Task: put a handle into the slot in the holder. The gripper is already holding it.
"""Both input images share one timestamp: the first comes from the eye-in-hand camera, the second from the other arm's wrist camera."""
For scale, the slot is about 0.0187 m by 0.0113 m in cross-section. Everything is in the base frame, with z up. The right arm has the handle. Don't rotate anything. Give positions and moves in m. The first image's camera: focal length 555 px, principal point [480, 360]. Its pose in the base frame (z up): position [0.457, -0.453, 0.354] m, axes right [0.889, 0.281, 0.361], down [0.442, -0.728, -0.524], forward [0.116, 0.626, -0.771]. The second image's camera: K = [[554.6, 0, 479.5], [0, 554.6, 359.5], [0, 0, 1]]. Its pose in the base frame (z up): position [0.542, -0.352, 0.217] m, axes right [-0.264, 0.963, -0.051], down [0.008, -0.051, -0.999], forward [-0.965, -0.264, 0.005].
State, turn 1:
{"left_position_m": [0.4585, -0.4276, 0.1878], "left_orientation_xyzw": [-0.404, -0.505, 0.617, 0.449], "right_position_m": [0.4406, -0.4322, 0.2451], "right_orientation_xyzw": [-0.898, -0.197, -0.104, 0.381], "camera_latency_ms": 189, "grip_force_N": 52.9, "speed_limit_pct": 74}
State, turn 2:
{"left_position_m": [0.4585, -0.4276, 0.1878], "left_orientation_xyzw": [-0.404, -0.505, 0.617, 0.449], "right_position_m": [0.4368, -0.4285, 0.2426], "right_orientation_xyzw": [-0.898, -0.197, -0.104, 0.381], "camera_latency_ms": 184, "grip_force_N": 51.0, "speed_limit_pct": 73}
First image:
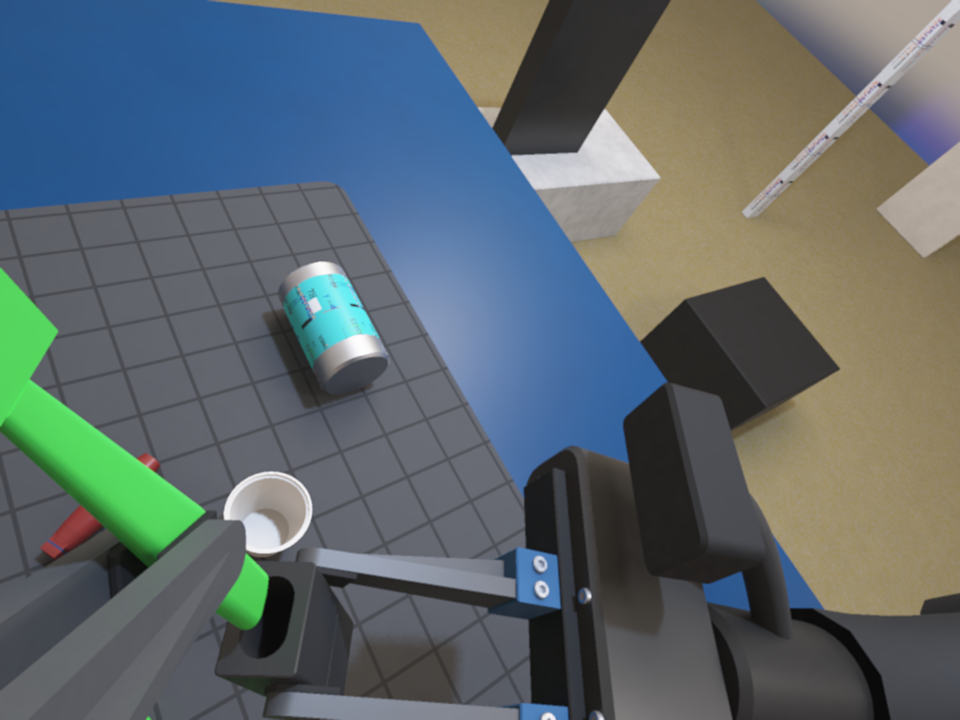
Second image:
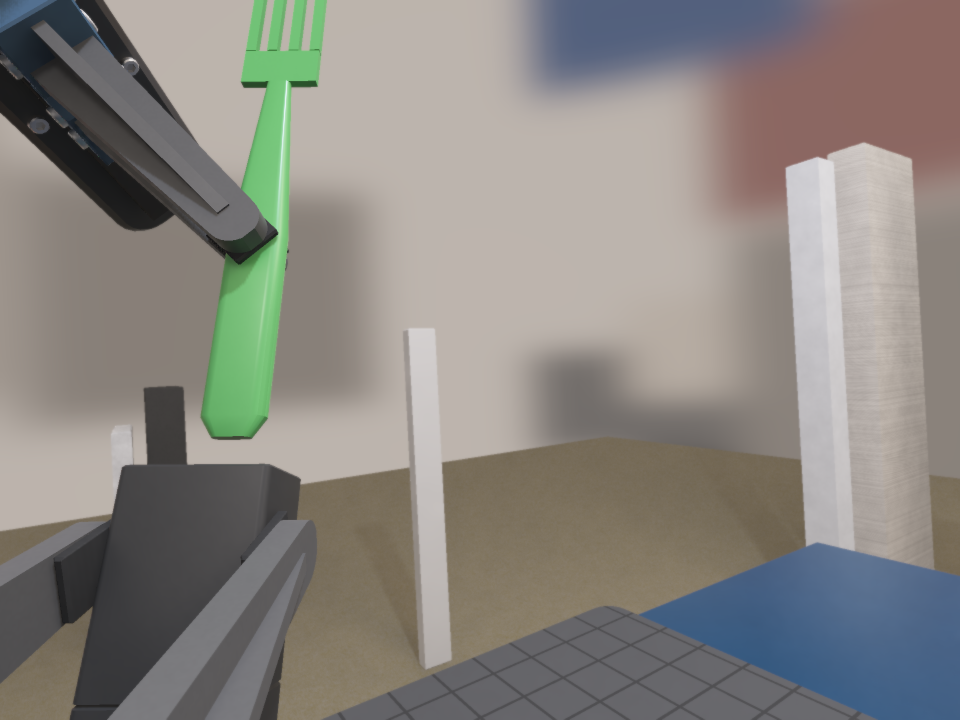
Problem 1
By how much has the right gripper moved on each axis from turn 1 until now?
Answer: [-0.0038, 0.0037, -0.0025]

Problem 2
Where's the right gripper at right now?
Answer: [0.4368, -0.4285, 0.2426]
